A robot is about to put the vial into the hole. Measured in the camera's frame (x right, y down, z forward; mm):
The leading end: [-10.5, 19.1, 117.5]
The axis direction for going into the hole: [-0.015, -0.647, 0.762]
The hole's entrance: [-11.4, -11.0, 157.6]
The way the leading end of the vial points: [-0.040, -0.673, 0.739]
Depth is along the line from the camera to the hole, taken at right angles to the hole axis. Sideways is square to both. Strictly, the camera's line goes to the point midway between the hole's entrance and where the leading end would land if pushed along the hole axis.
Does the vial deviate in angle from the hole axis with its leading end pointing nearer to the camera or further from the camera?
nearer

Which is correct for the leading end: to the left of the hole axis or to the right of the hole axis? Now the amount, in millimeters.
left, 0.2 mm

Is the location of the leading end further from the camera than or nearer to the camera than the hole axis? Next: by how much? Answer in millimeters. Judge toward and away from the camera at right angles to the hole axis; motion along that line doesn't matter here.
nearer, 2.9 mm

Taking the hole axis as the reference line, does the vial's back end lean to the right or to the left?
right
